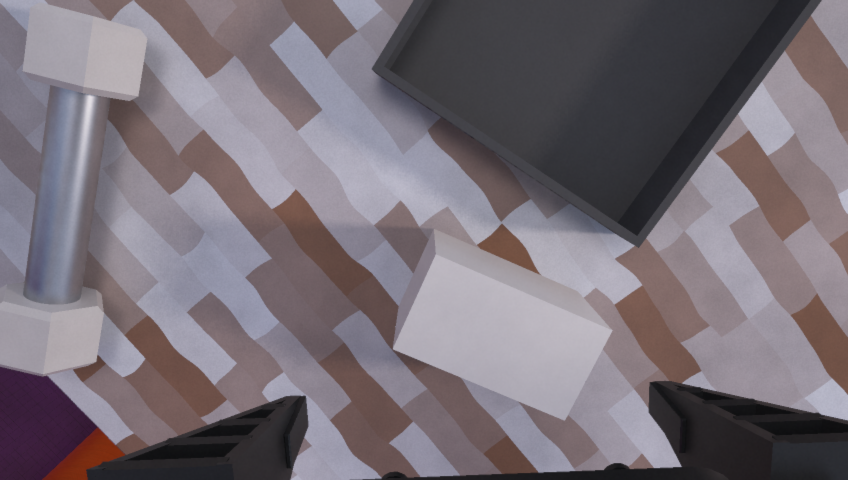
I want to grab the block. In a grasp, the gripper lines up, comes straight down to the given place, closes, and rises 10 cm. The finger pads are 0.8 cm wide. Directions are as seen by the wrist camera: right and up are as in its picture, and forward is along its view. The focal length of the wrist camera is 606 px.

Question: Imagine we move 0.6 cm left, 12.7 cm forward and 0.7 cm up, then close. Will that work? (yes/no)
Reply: no
